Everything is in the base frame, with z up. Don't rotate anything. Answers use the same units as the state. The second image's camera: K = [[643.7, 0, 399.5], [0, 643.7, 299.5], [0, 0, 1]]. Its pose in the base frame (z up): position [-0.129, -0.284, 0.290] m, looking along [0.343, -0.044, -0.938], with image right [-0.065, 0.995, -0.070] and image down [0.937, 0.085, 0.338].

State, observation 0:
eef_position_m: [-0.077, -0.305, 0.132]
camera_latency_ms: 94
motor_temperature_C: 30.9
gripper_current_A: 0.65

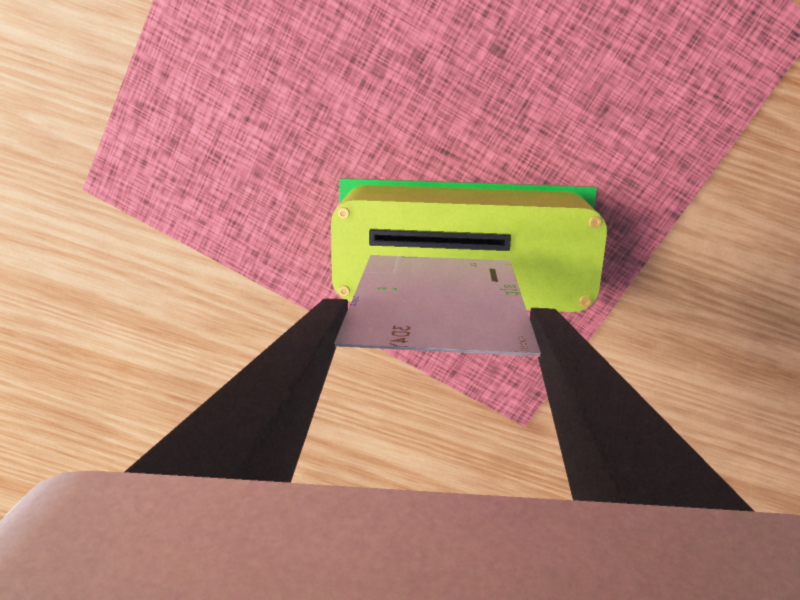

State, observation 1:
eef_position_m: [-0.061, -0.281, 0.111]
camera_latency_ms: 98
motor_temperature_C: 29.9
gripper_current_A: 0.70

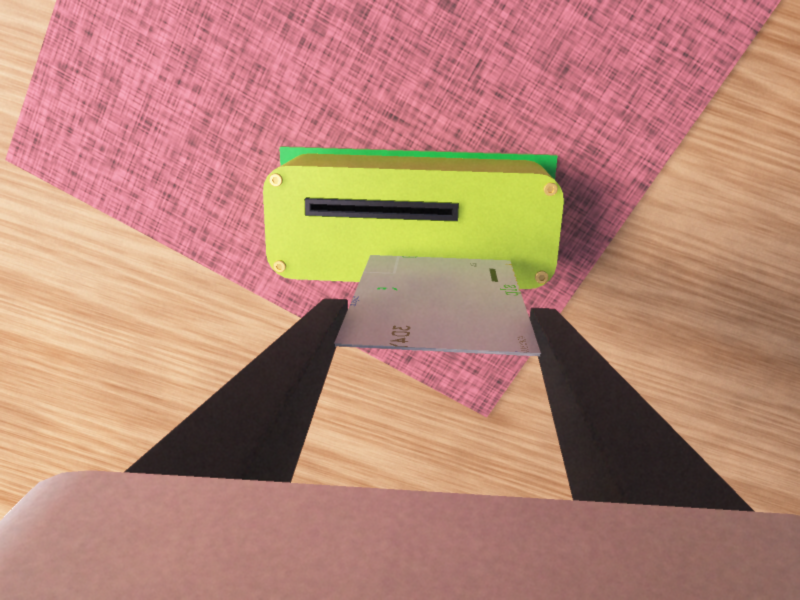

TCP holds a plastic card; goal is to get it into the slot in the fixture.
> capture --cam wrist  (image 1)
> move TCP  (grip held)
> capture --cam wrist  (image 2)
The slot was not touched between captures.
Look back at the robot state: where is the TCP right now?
[-0.061, -0.281, 0.111]

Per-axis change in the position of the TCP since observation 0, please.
[0.016, 0.024, -0.021]

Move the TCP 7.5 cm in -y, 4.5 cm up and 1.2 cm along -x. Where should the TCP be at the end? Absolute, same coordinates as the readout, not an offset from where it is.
[-0.073, -0.356, 0.156]
